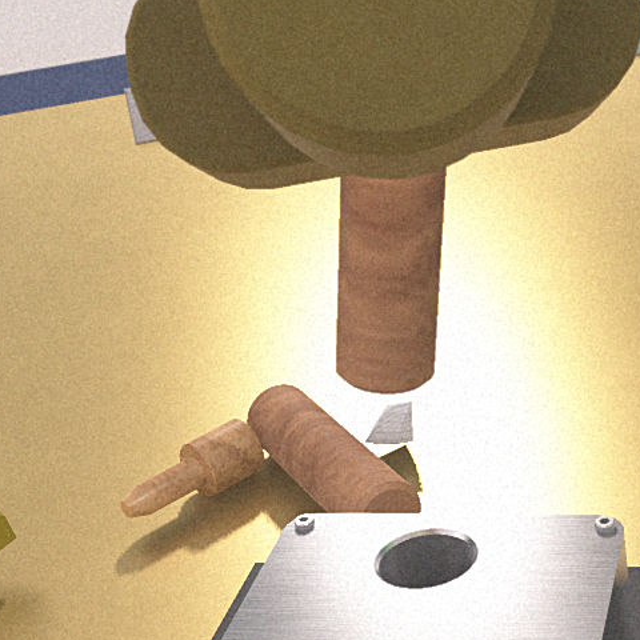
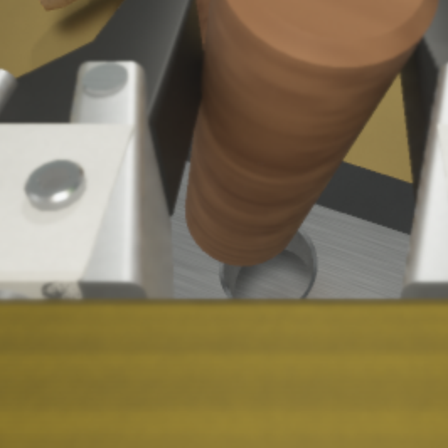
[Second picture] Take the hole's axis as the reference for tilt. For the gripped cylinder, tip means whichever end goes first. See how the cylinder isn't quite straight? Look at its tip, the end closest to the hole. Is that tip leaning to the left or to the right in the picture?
Left
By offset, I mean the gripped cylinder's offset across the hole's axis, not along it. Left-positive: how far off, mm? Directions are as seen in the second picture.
2.7 mm
